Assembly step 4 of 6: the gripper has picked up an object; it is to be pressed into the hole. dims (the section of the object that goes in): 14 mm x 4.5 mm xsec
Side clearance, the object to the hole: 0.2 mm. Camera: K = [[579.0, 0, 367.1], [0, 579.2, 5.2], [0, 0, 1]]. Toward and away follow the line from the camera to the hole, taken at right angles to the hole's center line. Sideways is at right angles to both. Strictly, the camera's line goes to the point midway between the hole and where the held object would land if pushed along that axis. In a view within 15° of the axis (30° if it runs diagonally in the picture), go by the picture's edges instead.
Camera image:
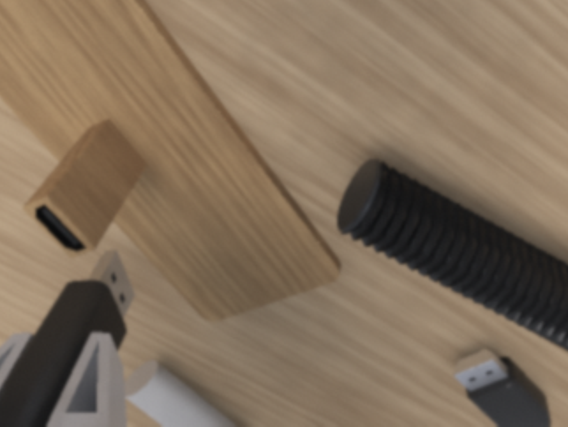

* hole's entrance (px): (58, 229)
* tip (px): (117, 272)
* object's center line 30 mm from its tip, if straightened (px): (40, 412)
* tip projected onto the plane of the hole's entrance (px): (121, 264)
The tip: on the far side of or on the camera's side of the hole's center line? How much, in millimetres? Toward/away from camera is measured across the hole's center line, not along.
far side, 1 mm
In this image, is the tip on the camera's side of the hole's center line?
no
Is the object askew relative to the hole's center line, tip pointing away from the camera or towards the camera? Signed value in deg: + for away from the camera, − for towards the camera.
0.0
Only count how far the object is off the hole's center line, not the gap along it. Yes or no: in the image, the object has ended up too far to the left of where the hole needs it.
No
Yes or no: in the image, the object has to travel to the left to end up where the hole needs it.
Yes
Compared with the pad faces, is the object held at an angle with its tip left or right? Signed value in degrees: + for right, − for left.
3.8
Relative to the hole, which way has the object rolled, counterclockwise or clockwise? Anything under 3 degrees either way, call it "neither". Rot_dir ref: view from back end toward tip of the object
clockwise
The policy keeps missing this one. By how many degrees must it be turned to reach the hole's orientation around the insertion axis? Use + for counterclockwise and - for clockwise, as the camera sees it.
21.4°
